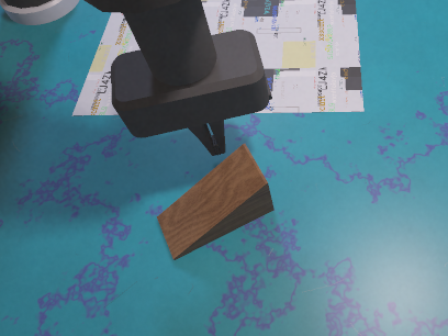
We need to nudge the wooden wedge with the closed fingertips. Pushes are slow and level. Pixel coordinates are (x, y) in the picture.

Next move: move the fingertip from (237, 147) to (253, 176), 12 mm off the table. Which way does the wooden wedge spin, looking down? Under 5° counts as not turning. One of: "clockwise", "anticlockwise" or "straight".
clockwise

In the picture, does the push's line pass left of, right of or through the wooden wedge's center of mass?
Right of it

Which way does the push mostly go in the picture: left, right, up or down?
down
